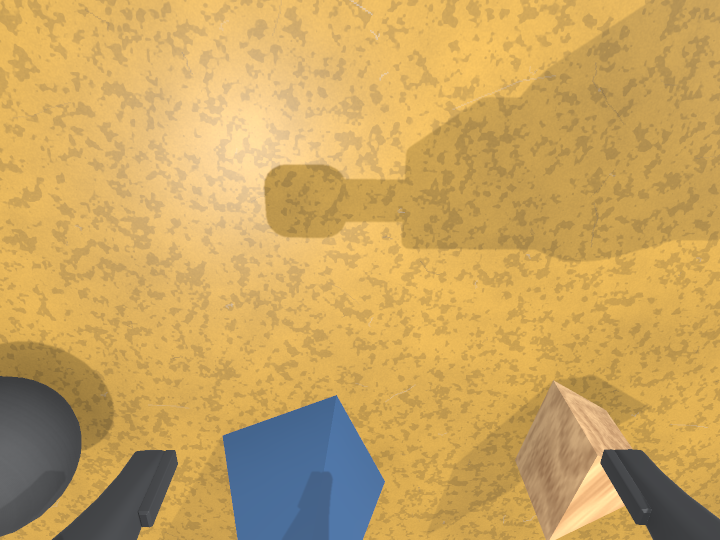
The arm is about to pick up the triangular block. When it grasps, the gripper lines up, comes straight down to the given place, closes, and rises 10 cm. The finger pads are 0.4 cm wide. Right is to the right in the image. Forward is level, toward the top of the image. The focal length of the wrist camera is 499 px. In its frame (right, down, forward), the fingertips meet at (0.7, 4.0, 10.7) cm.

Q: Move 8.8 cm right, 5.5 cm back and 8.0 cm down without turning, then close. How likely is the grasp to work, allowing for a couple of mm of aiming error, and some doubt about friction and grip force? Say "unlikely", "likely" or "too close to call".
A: too close to call
